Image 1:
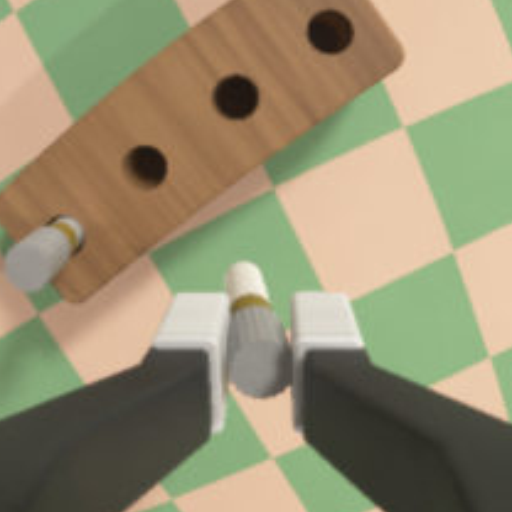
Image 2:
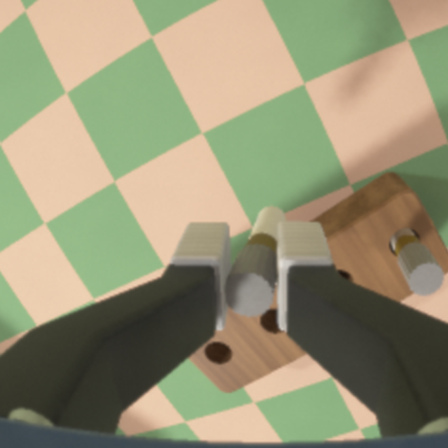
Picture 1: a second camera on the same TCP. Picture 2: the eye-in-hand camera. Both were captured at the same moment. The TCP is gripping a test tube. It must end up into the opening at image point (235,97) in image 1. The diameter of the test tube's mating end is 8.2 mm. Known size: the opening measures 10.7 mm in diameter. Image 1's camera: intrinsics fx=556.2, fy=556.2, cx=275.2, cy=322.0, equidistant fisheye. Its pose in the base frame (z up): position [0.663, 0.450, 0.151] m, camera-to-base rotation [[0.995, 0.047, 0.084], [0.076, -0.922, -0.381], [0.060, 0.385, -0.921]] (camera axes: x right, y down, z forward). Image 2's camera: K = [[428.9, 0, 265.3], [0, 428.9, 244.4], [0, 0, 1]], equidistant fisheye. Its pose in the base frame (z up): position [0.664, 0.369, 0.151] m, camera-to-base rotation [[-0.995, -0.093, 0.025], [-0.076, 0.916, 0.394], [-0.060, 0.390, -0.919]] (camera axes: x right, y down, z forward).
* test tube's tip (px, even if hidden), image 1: (242, 278)
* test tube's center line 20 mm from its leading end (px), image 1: (249, 310)
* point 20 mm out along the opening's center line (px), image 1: (234, 96)
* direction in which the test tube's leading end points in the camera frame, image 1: [-0.12, -0.38, 0.92]
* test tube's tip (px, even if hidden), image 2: (272, 218)
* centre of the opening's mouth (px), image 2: (275, 321)
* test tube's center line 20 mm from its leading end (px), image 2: (263, 245)
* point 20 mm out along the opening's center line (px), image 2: (272, 356)
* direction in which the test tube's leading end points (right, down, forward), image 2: [0.12, -0.39, 0.91]
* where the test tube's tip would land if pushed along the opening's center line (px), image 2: (273, 211)
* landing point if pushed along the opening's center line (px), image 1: (242, 269)
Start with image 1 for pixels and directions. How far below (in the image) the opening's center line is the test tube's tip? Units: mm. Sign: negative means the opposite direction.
+40.0
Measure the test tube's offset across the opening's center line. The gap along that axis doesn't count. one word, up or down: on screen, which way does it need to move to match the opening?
up
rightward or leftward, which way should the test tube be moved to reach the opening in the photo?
leftward
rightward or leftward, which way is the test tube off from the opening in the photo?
rightward
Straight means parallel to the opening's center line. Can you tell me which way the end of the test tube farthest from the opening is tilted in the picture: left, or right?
Right
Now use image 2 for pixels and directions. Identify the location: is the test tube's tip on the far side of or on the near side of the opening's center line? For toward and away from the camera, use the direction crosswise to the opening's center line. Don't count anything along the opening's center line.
near side
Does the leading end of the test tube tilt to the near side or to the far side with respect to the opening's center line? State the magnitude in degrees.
0.4° to the near side
